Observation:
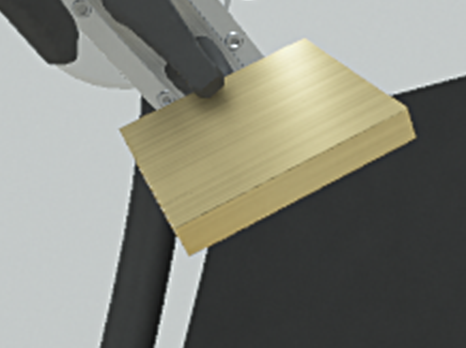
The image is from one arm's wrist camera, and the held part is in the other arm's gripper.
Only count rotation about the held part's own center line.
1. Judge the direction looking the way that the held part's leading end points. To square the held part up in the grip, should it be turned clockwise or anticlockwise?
clockwise

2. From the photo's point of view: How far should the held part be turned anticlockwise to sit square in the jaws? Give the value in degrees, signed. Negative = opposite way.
+16

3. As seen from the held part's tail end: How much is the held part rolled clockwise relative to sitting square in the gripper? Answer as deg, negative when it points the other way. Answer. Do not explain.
-16

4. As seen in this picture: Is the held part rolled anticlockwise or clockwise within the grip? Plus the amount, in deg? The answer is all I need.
16° clockwise
